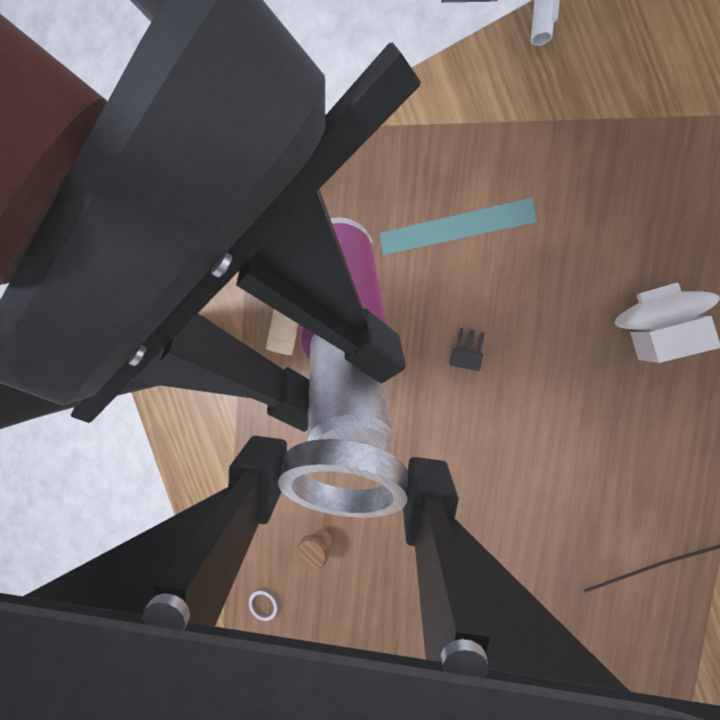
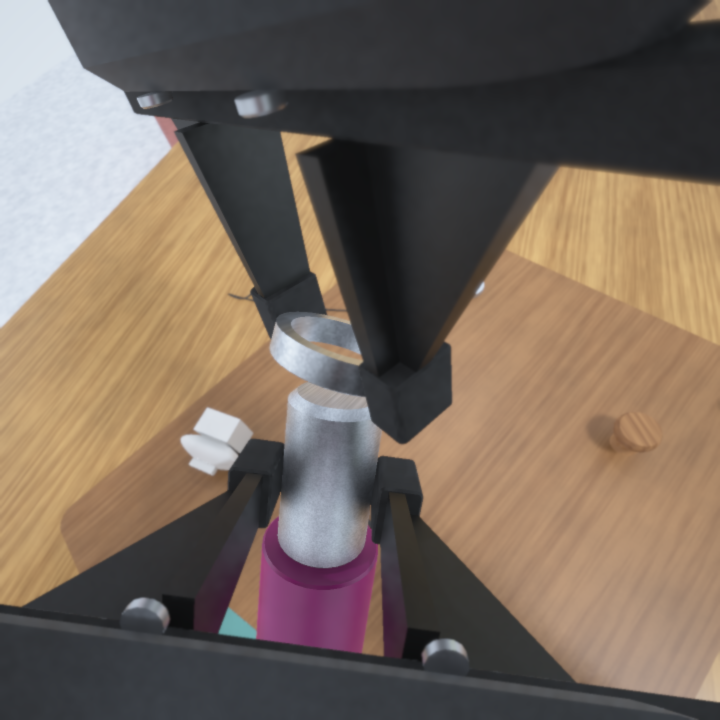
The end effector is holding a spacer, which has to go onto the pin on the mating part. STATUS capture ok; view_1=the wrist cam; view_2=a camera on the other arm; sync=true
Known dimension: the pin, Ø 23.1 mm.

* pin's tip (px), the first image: (350, 446)
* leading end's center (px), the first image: (345, 469)
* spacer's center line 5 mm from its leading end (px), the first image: (342, 488)
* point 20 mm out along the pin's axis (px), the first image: (355, 520)
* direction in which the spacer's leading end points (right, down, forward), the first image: [0.12, -0.76, 0.64]
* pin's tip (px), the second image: (337, 392)
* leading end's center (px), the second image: (338, 363)
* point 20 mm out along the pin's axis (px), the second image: (347, 309)
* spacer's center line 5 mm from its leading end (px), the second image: (344, 343)
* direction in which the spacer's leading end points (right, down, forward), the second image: [-0.29, 0.90, 0.33]
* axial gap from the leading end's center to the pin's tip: 8.2 mm
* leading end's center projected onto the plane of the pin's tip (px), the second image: (334, 397)
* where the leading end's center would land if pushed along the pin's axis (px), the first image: (344, 441)
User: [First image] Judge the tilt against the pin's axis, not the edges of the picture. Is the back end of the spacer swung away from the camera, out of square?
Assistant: Yes
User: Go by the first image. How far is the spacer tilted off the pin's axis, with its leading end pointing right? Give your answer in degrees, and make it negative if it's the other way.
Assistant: 10
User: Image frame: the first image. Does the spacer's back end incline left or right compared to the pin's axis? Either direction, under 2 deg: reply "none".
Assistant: left
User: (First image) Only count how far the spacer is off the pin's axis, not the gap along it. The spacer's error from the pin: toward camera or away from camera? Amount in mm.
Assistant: Toward camera, 2.9 mm.
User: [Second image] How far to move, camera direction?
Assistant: 3.3 mm away from the camera.
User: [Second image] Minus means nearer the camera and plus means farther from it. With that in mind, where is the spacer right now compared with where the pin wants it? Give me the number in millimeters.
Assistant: -3.3 mm
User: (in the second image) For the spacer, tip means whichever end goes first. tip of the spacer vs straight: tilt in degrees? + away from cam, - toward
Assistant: +4°
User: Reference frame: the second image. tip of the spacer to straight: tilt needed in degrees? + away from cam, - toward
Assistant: -4°
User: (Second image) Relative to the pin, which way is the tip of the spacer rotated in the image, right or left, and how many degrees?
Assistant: Left, 10 degrees
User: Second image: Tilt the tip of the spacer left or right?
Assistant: Right
